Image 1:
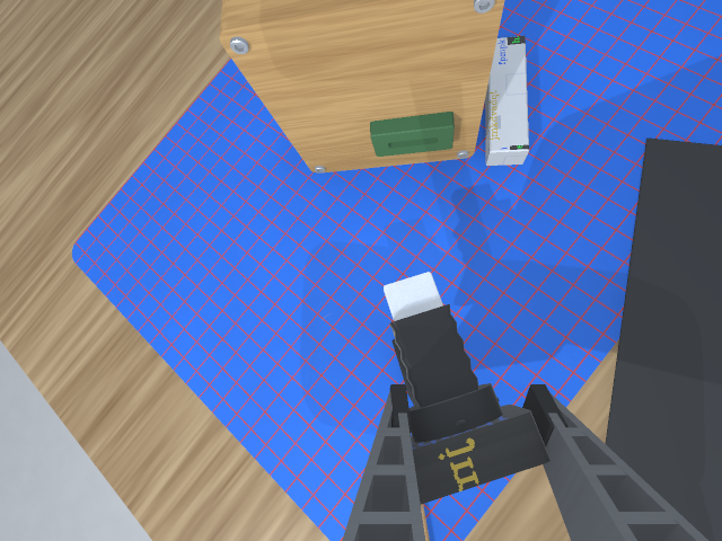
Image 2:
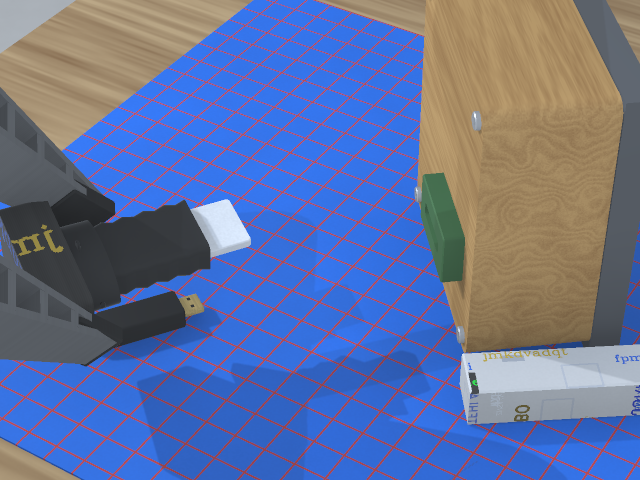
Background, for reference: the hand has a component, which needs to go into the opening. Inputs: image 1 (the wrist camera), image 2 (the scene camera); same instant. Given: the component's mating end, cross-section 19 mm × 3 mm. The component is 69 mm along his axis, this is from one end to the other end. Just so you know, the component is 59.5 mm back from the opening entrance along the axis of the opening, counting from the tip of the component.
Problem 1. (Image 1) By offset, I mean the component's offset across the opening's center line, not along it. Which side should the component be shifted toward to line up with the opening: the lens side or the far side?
the far side
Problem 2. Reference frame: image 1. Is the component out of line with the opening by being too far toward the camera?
Yes
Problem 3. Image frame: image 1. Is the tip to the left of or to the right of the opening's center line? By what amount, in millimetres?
Left, 4.5 mm
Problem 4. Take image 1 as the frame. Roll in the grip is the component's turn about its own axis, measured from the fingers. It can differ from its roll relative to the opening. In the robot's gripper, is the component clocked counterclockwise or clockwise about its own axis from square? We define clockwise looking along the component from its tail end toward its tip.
Counterclockwise
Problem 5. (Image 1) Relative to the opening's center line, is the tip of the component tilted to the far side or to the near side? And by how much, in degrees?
Far side, 1°
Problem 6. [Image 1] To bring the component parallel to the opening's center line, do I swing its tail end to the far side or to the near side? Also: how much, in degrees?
Far side, 1°
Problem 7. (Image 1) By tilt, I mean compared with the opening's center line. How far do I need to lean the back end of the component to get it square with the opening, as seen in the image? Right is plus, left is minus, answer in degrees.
-17°
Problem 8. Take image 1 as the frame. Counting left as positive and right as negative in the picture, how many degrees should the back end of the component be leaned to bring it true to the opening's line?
17°
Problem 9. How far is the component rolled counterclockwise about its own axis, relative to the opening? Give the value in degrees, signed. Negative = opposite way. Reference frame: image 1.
-9
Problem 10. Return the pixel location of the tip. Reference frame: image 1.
(406, 279)
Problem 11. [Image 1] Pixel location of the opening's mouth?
(412, 143)
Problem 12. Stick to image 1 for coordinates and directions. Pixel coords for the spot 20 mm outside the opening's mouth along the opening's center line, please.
(414, 187)
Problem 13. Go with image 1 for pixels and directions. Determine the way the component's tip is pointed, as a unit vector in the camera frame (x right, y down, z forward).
[-0.29, -0.92, 0.25]
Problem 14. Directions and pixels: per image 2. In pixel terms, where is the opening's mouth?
(431, 227)
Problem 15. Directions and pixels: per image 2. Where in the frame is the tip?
(239, 222)
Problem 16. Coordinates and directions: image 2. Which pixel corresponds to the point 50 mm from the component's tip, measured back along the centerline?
(84, 266)
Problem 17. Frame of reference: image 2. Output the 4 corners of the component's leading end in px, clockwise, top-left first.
(228, 199), (251, 239), (250, 245), (228, 205)
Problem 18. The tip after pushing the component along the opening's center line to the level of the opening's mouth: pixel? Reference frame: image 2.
(429, 205)
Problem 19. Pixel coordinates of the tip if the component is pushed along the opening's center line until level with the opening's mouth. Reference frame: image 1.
(401, 136)
